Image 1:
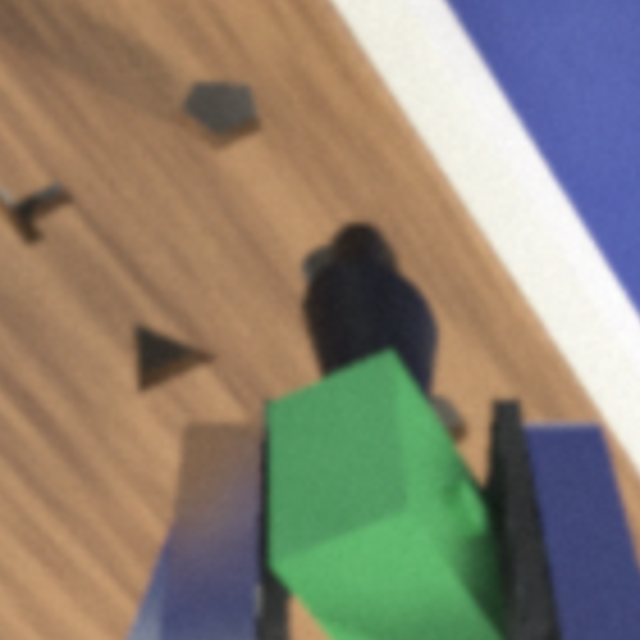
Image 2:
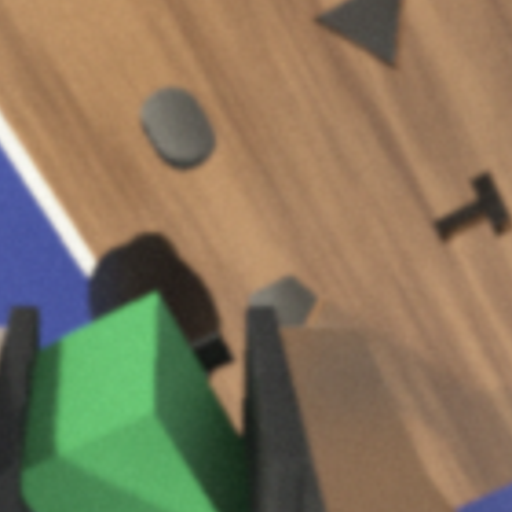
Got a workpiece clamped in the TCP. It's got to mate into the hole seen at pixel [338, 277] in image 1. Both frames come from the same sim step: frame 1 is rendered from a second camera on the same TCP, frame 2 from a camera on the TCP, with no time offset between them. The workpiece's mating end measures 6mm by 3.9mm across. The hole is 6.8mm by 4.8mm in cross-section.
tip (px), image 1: x=364, y=252
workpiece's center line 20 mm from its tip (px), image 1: x=381, y=437
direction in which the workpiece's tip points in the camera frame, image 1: [-0.02, -0.57, 0.82]
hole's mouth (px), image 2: x=178, y=129
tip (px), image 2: x=156, y=265
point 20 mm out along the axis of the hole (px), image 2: x=182, y=230
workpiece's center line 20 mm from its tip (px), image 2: x=152, y=402
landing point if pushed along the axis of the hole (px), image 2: x=156, y=227
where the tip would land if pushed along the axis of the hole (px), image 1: x=360, y=194
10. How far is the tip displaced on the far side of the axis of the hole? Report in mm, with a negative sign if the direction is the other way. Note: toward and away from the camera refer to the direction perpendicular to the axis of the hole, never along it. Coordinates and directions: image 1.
-8
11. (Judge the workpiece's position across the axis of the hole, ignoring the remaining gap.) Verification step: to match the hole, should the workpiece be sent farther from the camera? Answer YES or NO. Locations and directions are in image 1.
YES
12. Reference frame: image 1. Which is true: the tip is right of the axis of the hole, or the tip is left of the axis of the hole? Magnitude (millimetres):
right, 2 mm
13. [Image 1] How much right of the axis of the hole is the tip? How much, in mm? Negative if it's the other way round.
2
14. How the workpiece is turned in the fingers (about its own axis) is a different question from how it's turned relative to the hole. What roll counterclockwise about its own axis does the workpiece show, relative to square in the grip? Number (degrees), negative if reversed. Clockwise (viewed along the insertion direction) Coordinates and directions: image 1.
29
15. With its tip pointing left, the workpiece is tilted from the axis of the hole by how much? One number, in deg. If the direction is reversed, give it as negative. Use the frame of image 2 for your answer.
-1
